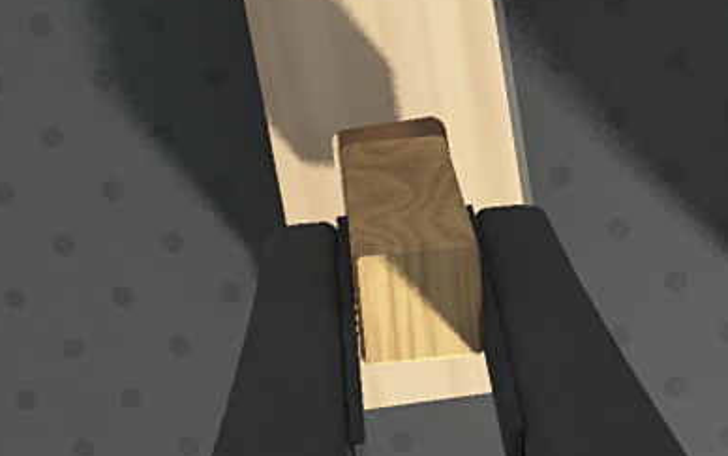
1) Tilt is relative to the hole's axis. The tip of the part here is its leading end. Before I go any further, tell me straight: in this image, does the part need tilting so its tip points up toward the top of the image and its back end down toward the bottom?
No
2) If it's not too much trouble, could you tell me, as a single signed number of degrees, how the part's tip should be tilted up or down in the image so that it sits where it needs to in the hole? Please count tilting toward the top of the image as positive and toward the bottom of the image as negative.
-4.0°
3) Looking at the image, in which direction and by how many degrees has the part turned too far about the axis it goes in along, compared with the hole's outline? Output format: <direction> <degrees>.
clockwise 5.0
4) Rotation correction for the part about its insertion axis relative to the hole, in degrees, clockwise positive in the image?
-5.0
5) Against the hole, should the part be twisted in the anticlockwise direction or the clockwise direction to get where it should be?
anticlockwise
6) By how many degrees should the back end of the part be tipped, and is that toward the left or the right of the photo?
5.7°, toward the left.
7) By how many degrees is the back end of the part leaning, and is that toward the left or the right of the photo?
5.7°, toward the right.
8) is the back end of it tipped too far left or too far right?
right
